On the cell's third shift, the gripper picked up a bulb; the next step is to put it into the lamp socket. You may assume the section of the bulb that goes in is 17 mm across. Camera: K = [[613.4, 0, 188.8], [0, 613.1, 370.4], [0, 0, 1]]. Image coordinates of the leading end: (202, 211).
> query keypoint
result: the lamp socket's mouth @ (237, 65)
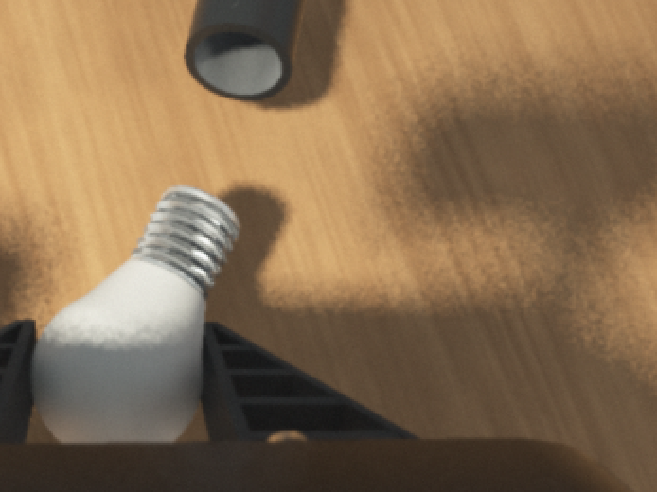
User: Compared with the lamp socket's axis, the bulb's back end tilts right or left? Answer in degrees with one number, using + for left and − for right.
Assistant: 14
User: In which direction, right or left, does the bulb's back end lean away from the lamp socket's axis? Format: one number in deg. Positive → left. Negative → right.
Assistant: 14
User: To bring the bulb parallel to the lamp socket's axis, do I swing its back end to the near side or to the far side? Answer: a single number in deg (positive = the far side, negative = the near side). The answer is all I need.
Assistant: 1
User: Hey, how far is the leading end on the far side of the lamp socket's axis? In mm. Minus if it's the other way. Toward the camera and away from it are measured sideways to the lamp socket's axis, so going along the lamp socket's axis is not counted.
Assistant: 1.8
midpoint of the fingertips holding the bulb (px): (118, 350)
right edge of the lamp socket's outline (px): (280, 75)
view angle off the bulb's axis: 64°
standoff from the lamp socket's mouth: 31.6 mm
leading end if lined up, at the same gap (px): (206, 208)
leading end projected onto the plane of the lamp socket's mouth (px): (233, 70)
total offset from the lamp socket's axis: 1.9 mm
